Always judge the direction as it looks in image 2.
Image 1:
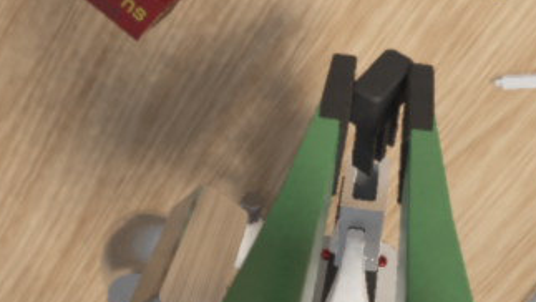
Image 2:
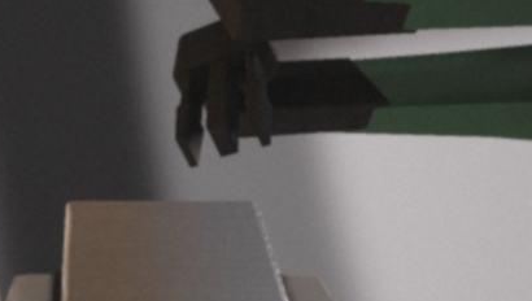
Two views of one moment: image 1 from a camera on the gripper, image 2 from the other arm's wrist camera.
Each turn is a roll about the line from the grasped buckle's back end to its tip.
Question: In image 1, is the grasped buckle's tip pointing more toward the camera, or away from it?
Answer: away

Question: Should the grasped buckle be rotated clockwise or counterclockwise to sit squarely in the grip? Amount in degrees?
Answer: clockwise, 29°

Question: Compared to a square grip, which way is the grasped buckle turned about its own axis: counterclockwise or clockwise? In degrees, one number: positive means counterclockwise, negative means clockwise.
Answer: 29
